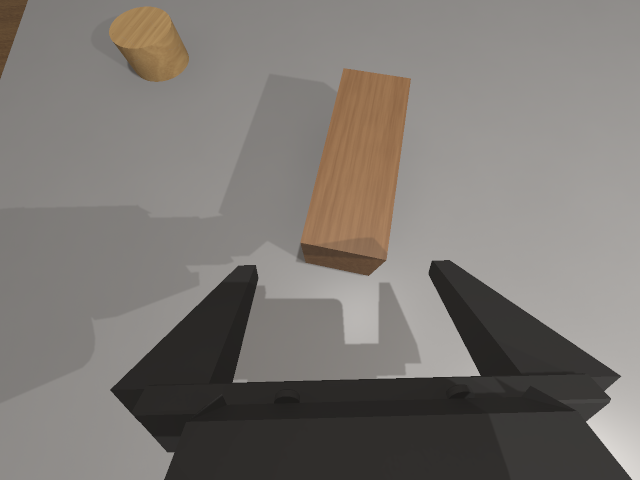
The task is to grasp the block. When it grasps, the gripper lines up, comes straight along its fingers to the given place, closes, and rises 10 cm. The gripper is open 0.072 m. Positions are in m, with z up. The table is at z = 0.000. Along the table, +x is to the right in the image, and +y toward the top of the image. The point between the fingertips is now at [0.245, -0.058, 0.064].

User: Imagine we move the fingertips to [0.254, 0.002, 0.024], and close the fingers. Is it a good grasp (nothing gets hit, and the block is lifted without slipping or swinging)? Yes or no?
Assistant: Yes

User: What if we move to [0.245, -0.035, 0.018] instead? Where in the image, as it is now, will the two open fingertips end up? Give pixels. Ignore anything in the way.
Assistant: [278, 248] and [393, 245]

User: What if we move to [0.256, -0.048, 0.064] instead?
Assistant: [285, 247] and [452, 243]

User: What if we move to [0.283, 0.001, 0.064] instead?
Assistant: [345, 152] and [492, 148]
